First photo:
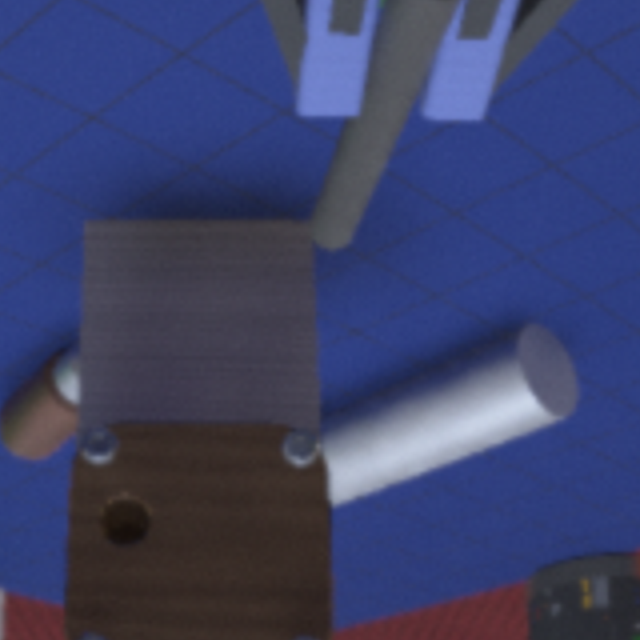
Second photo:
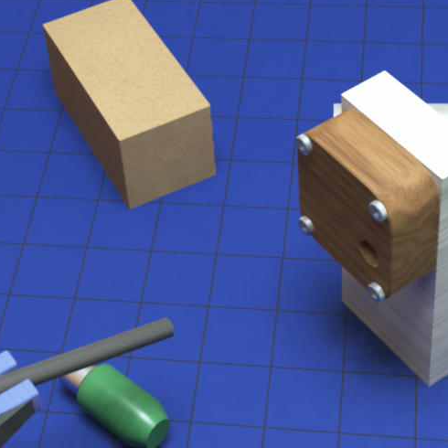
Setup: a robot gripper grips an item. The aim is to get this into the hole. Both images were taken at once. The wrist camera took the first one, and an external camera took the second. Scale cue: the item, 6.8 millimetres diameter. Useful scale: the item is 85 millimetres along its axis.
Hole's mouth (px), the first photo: (125, 520)
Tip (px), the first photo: (331, 227)
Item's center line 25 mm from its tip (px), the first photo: (353, 174)
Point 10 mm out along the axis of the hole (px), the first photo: (122, 501)
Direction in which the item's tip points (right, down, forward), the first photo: [0.07, 0.08, 0.99]
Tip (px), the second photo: (168, 327)
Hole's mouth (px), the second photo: (368, 253)
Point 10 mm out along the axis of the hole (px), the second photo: (344, 267)
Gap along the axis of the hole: 5.9 cm
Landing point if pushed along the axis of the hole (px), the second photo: (308, 245)
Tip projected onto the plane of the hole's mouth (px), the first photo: (300, 393)

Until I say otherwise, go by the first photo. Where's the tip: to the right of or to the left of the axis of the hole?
Right

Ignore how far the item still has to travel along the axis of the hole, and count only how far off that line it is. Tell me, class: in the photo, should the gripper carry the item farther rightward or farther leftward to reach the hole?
It should carry it farther leftward.

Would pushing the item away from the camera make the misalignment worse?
Yes

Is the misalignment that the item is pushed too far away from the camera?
Yes

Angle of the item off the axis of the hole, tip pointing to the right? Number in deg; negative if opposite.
-2

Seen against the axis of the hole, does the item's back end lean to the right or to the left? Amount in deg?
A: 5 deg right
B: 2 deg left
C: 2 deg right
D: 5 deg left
C

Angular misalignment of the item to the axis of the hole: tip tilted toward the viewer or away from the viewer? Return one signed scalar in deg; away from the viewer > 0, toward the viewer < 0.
+15

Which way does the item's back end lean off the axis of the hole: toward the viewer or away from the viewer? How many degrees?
Toward, 15 deg
